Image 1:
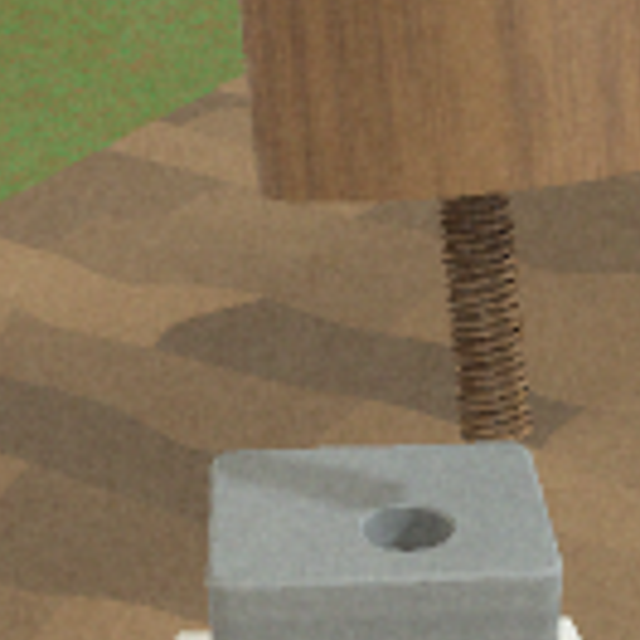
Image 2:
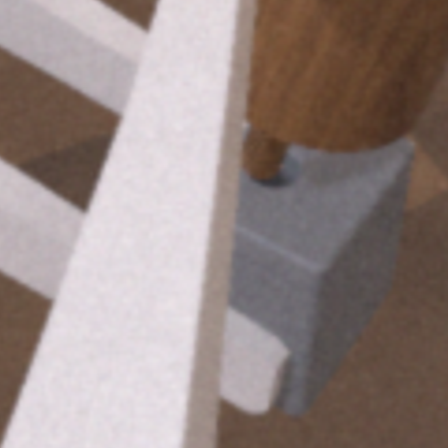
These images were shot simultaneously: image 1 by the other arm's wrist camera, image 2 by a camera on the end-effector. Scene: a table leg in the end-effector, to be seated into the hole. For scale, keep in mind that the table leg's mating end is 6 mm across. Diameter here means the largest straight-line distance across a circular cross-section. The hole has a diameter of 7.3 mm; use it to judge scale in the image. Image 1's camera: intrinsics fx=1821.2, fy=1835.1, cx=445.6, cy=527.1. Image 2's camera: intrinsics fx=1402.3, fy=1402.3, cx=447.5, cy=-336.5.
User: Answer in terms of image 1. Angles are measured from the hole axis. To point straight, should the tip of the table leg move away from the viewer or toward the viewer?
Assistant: away
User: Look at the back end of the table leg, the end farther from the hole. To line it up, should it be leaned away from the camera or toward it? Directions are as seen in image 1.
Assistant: Toward it
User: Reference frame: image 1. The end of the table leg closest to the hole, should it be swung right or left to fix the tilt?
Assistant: It should be swung left.
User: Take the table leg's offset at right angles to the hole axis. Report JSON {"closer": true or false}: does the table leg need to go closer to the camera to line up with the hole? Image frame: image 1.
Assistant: {"closer": true}
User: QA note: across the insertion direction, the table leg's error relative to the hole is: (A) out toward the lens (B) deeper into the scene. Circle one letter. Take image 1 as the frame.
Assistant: B
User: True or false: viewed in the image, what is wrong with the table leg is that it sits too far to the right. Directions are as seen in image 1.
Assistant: True
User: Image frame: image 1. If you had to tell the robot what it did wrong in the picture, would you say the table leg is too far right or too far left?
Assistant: I'd say it's too far right.
